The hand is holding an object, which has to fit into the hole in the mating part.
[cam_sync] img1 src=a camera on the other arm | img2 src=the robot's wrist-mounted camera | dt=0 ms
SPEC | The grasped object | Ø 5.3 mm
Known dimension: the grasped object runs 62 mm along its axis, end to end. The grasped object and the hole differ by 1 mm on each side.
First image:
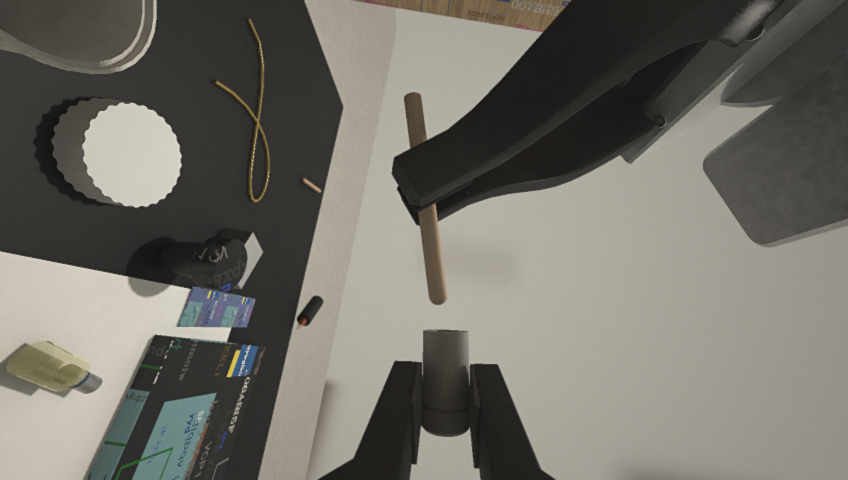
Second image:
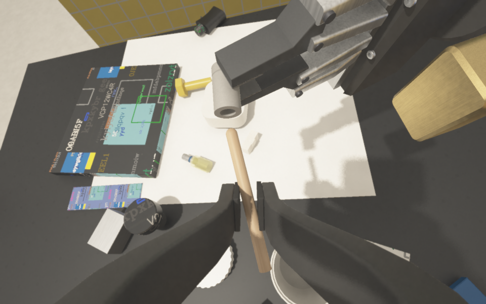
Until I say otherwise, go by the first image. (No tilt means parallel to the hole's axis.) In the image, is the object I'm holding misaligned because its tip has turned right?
Yes
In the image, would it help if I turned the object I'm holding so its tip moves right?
No
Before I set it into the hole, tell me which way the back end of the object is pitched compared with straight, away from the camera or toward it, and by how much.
Toward the camera by 9°
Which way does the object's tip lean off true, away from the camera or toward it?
Away
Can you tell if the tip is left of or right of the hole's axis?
left
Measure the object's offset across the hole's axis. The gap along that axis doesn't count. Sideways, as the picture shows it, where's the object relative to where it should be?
Too far left
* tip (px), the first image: x=439, y=304
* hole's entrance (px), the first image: x=445, y=330
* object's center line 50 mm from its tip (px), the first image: x=417, y=134
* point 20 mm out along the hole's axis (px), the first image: x=446, y=259
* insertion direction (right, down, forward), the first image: [-0.02, 0.97, -0.23]
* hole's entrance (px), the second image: x=227, y=112
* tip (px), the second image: x=230, y=128
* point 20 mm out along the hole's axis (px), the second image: x=231, y=155
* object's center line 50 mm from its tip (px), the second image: x=258, y=241
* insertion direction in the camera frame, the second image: [-0.09, -0.96, 0.28]
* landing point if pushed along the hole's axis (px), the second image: x=229, y=114
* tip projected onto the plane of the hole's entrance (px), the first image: x=439, y=330
